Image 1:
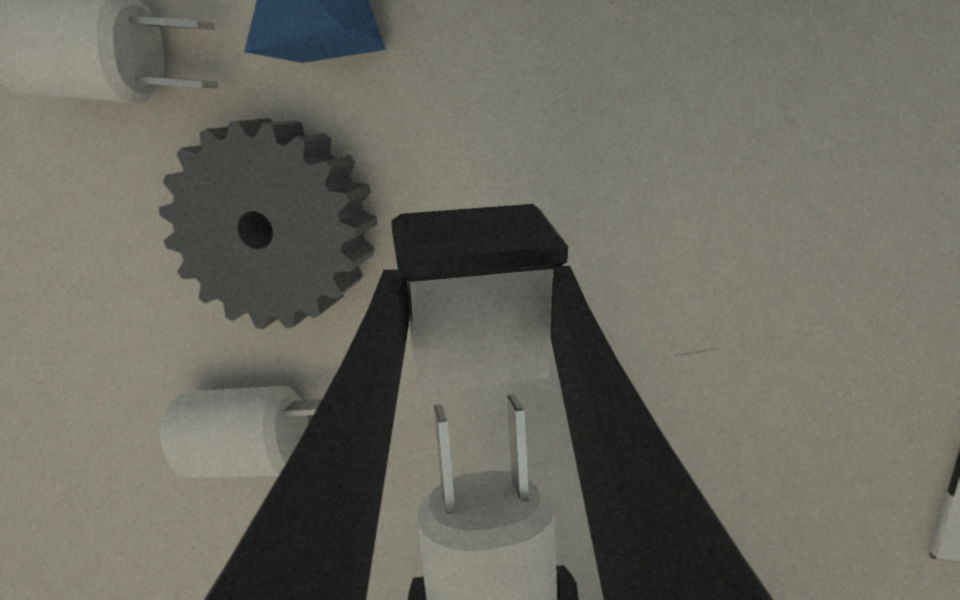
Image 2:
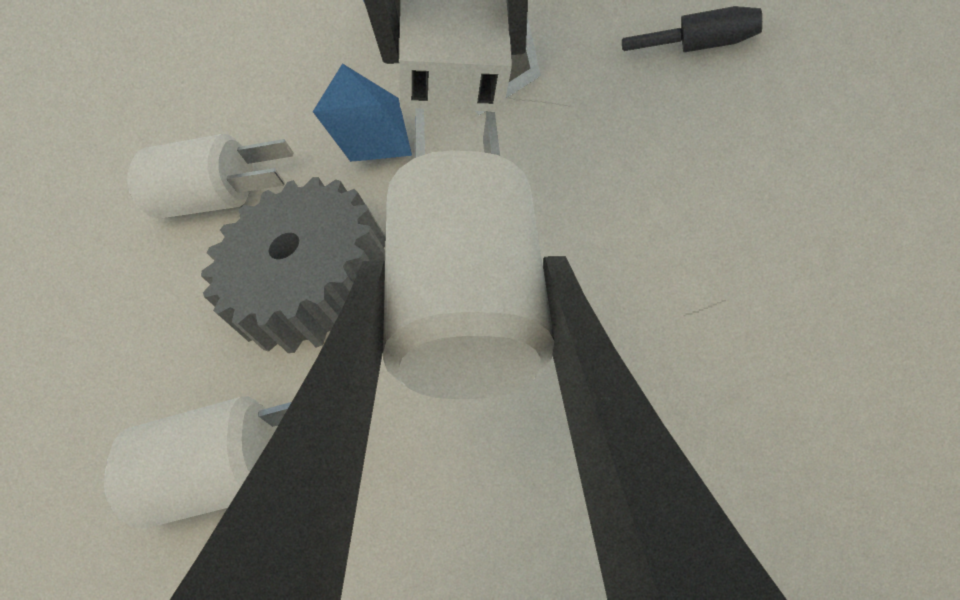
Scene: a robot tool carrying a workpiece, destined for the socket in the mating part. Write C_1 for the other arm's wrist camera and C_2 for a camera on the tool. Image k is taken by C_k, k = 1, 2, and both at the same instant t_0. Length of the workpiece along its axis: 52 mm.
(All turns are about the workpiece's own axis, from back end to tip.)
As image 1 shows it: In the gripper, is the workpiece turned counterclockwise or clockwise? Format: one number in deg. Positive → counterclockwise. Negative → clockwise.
6

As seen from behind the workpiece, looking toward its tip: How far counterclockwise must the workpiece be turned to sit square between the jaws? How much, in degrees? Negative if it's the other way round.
6

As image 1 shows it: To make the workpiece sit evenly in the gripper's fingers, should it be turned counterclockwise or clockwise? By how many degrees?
6 deg clockwise

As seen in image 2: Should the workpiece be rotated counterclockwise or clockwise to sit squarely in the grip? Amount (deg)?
6 deg counterclockwise
